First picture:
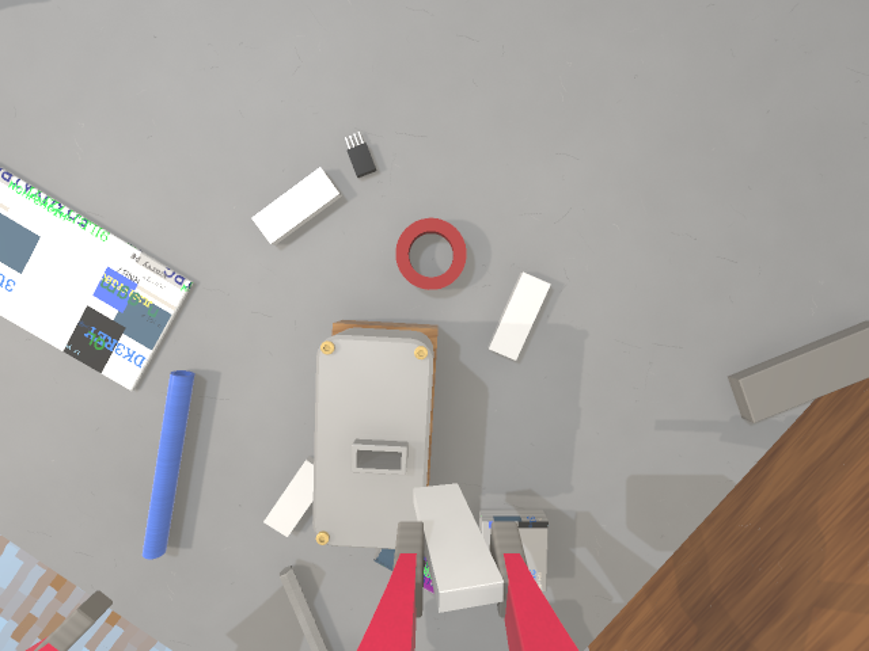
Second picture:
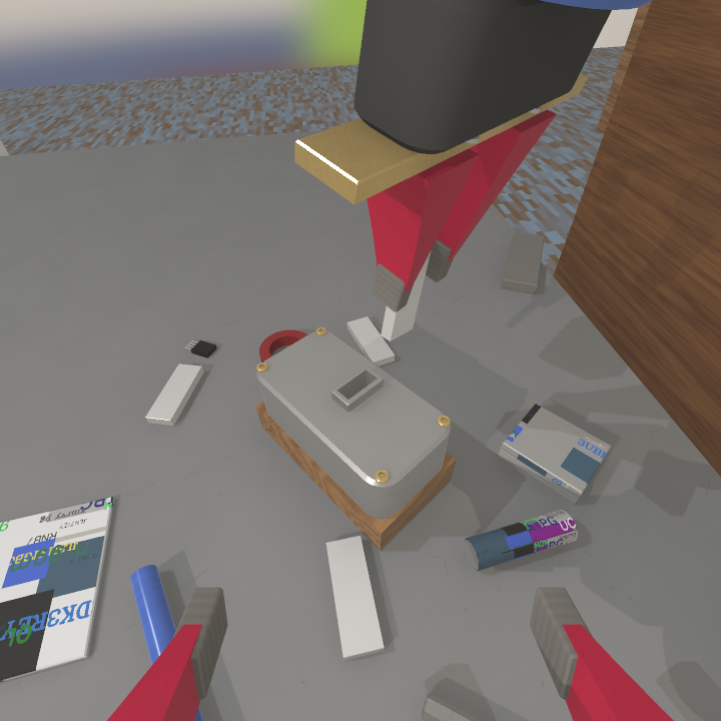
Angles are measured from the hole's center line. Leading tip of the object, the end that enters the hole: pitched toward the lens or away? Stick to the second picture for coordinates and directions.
Toward the lens
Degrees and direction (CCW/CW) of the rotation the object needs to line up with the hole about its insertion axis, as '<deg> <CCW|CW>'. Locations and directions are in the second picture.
3 CW
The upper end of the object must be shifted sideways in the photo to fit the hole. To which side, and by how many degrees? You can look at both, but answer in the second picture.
Left, 8°
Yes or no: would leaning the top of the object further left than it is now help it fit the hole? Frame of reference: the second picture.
yes
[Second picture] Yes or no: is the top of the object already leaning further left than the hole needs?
no
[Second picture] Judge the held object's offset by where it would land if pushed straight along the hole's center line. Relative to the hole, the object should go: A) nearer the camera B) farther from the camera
A
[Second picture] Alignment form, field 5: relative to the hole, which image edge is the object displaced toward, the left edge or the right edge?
Right edge
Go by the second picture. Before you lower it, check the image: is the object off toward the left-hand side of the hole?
No
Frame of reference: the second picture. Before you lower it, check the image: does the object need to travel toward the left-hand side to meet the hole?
Yes
